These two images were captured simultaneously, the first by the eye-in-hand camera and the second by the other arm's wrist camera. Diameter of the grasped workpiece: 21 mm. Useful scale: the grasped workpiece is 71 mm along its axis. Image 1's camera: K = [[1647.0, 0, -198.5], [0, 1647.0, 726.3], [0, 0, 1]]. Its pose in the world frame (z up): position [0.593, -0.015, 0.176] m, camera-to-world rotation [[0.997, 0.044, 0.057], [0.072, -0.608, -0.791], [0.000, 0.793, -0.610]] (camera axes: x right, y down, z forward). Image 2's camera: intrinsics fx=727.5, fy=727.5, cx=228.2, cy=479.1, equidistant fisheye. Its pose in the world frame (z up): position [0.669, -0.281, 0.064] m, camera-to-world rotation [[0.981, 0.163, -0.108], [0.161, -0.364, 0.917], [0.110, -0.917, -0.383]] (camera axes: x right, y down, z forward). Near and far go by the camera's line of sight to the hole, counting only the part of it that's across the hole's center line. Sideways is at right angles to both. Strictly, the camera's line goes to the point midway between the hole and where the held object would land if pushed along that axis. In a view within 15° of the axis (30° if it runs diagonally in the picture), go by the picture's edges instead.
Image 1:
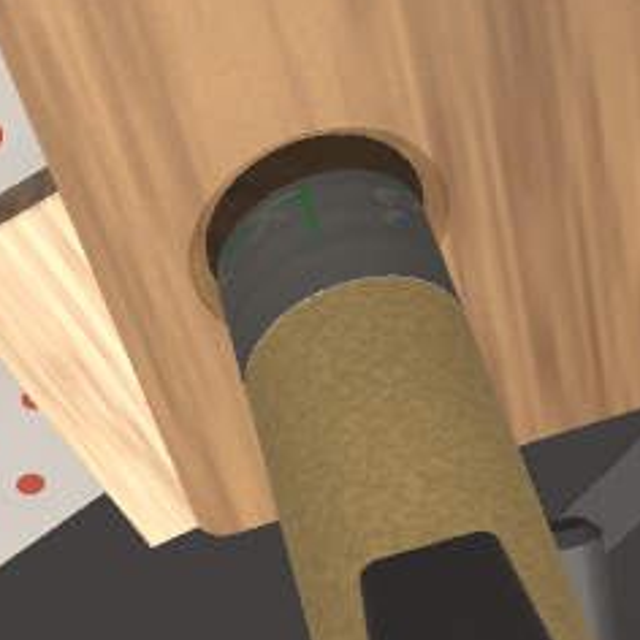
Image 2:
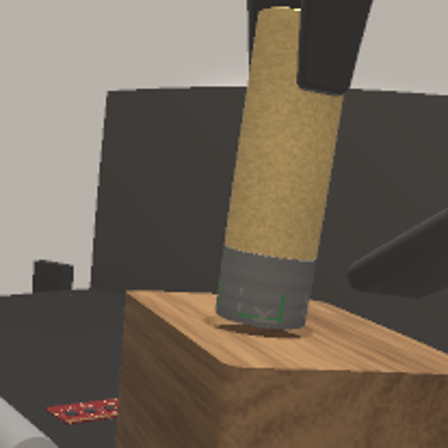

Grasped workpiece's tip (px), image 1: x=320, y=254
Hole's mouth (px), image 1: x=317, y=240
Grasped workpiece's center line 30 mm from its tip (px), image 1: x=390, y=469
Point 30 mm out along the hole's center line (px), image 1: x=379, y=442
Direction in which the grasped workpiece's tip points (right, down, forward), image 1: [-0.03, -0.82, 0.58]
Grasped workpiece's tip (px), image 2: x=259, y=318
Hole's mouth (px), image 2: x=258, y=325
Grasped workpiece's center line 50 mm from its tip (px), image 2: x=293, y=103
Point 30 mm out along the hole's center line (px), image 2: x=274, y=197
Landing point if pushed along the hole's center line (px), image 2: x=258, y=326
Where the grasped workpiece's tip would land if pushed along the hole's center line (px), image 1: x=316, y=243
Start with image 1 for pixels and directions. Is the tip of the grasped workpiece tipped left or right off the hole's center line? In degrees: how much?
Left, 1 degree
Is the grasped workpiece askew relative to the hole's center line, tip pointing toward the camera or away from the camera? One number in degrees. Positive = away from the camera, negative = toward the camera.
-3
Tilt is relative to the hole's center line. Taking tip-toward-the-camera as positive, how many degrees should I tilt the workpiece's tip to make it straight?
-3 degrees
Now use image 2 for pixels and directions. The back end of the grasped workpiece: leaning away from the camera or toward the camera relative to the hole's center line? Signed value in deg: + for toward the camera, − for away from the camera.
+2
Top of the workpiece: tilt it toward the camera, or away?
Away
